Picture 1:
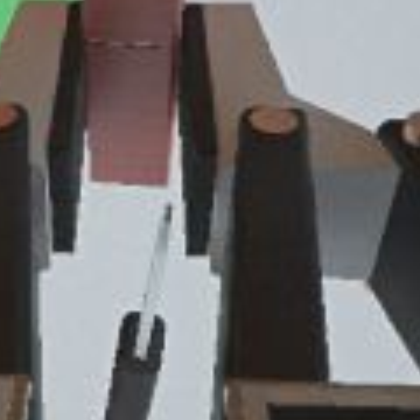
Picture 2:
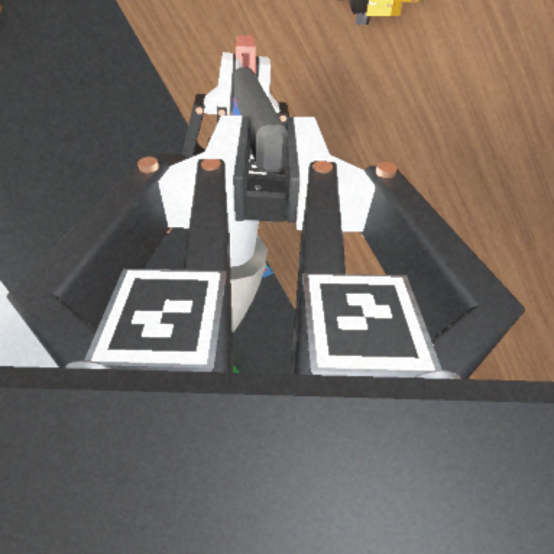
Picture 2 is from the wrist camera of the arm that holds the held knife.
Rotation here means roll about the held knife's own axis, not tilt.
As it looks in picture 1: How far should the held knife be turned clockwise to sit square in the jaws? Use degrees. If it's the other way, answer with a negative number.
0
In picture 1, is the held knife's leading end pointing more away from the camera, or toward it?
Toward
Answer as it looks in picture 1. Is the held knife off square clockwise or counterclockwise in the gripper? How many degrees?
0°
